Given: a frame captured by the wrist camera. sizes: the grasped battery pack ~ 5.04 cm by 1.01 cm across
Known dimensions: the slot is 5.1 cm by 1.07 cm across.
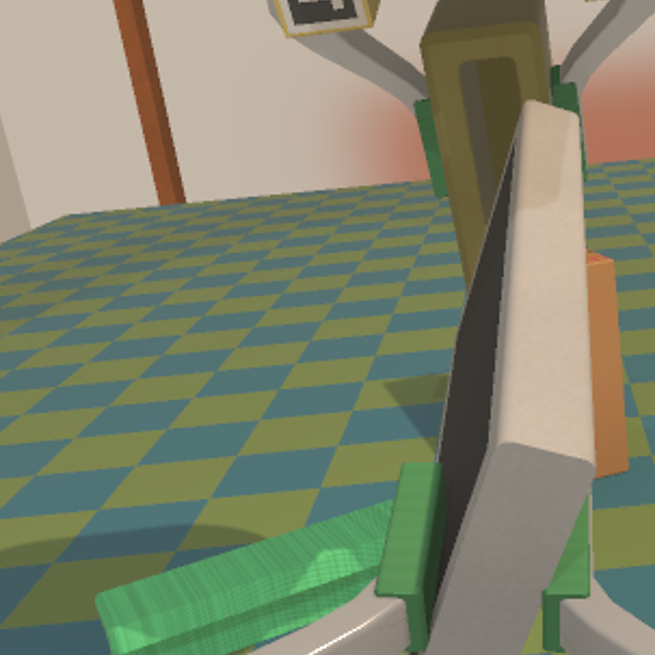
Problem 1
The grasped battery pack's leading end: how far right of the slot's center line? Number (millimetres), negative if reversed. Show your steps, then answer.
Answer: Tip at (513, 236), slot at (506, 189)
Gap along the axis ≈ 21.6 mm
Pushed straight in, it lands at (518, 189)
Its miss has a component of 12.4 px right
Scale that way ≈ 5.04 px/mm
Offset = 12.4 / 5.04 = 2.5 mm
Answer: 2.5
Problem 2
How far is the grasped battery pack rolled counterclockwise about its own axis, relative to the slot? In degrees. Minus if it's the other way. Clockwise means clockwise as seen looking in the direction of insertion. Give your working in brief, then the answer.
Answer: Across its tip, its midline runs from (486, 229) to (539, 244)
Matched to the slot, that would run from (485, 240) to (540, 233)
So it's rolled about 24° clockwise
Answer: -24
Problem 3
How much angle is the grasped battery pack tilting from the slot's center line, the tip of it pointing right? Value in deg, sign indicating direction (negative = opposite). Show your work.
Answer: Tip at (513, 236)
50 mm back along its center line: (501, 388)
If it were straight, that would be at (496, 387)
The difference has a component of 5.2 px right
At about 6.95 px/mm, that's 5.2 / 6.95 = 0.7 mm
Its tail end leans asin(0.7 / 50) = 1° that way, so its tip points left
Answer: -1
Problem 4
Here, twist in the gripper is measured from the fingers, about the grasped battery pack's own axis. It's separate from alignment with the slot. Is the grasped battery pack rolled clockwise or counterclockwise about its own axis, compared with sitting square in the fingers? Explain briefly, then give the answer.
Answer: Across its tip, its midline runs from (486, 229) to (539, 244)
Square in the fingers, that would run from (485, 237) to (540, 236)
So it's rolled about 17° clockwise
Answer: Clockwise
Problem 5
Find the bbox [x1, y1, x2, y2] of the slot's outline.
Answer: [457, 56, 548, 304]
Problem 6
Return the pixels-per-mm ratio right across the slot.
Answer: 5.0
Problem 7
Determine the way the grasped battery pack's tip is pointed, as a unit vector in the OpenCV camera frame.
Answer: [0.00, -0.59, 0.81]
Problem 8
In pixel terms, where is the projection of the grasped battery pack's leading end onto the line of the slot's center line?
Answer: (499, 236)
